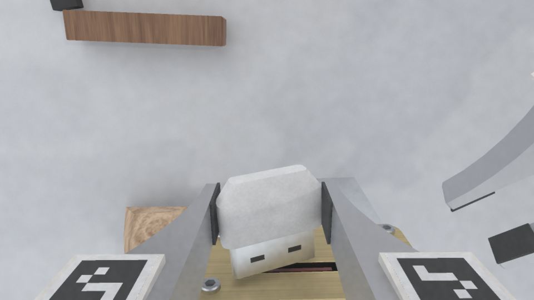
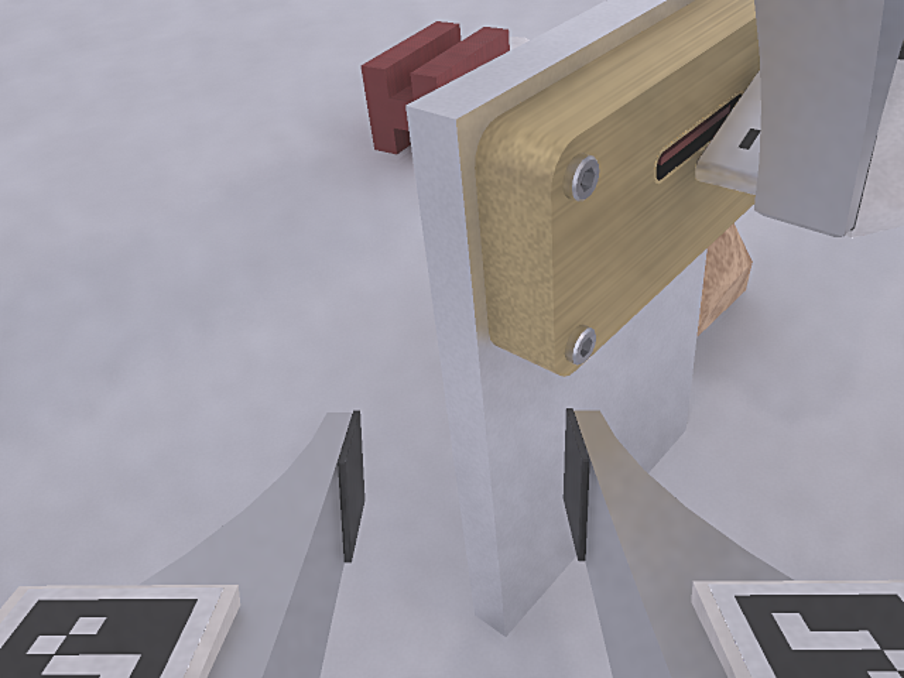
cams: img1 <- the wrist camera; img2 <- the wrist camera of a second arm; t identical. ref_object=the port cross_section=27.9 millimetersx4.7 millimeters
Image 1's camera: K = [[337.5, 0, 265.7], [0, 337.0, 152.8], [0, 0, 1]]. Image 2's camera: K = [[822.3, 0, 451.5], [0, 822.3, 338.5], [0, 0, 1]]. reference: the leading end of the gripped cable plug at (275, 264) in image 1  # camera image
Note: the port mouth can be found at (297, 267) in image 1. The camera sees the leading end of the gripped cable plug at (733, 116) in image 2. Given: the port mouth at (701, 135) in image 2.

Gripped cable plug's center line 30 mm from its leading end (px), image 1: (268, 176)
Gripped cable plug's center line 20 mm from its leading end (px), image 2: (862, 142)
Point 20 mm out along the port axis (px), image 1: (296, 211)
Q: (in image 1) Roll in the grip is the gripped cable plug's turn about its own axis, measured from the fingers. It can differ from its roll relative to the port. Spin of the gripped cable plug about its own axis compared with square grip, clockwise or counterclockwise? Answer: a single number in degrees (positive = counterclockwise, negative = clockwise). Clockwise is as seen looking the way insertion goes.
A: 19
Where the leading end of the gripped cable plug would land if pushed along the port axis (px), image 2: (723, 114)
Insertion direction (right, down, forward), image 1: [0.04, 0.95, 0.32]
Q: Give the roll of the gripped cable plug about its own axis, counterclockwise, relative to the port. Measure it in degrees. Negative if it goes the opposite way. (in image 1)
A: 19
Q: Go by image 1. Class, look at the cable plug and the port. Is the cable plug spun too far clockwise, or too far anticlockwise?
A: anticlockwise
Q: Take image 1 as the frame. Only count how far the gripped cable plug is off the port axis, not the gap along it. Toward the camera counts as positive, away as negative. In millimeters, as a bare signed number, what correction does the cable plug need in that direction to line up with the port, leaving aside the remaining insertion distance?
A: -1
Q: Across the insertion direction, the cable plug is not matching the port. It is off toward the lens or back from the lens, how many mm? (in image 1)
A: Toward the lens, 1 mm.
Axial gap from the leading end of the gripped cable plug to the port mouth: 2 mm
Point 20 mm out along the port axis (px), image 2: (827, 165)
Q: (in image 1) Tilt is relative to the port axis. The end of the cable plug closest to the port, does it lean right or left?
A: It leans right.
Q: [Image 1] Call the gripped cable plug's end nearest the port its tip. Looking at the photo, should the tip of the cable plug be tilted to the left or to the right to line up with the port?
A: To the left.
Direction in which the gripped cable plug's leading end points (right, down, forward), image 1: [0.07, 0.95, 0.31]
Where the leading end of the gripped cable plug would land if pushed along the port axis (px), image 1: (275, 269)
